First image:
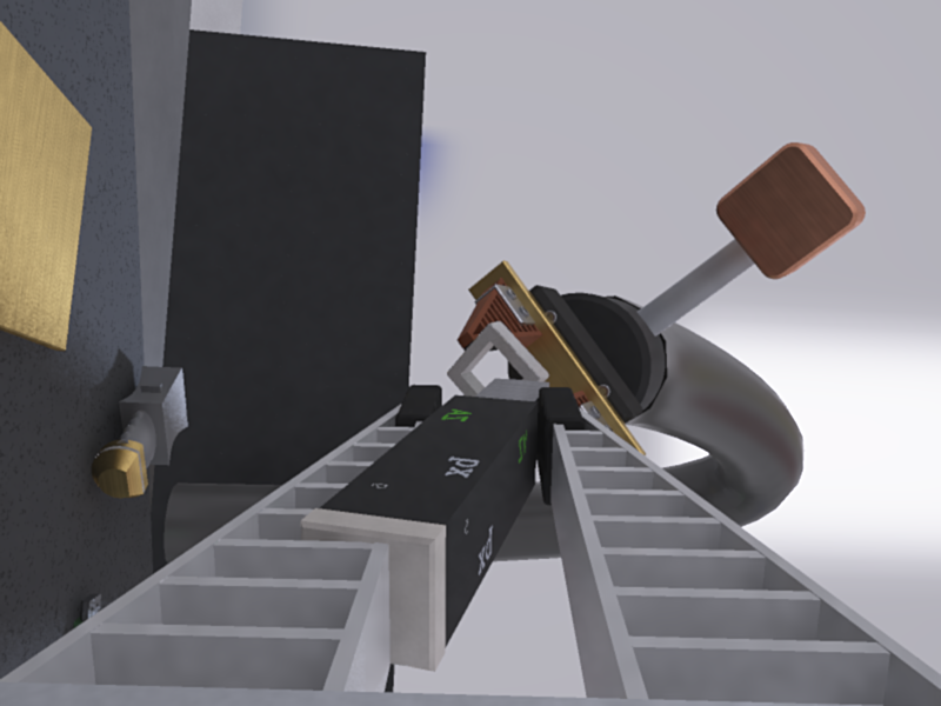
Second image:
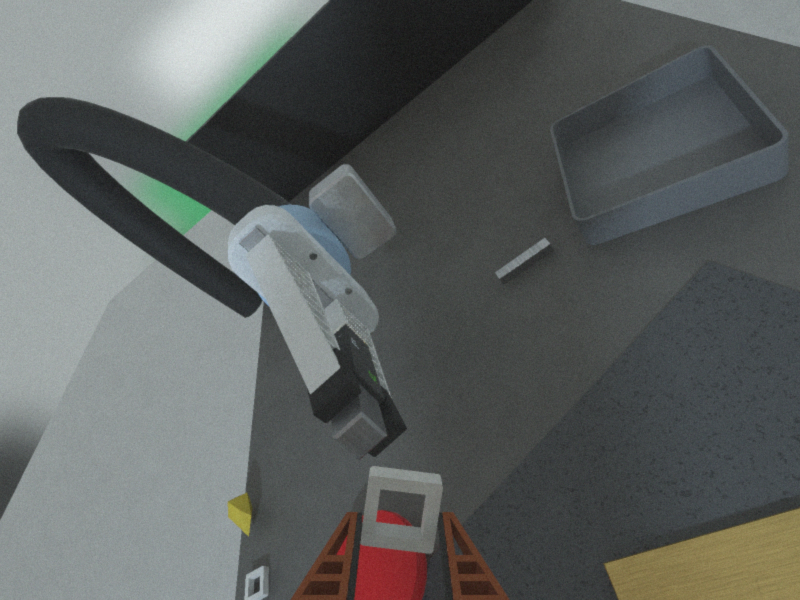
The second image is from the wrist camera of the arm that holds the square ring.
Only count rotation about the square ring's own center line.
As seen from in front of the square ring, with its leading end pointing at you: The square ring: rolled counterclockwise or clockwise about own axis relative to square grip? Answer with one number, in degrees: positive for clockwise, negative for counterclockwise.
-7.7
